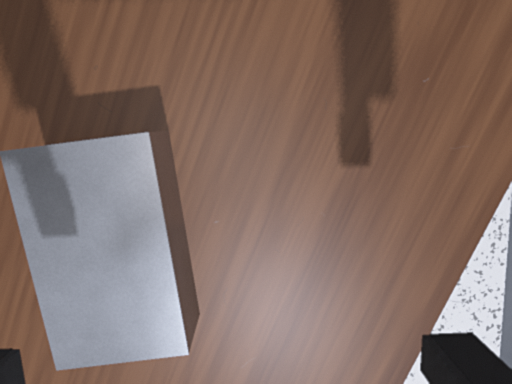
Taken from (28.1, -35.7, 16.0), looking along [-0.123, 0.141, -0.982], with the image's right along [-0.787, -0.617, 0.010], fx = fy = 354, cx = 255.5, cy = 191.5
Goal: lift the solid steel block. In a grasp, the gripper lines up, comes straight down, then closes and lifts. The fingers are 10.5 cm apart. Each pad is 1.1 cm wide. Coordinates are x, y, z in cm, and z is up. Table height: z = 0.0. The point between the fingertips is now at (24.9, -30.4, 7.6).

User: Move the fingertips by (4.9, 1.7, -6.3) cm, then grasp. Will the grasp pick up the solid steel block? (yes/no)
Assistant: yes

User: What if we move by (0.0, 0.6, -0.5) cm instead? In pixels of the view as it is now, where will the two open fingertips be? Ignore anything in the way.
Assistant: (23, 369) and (397, 356)
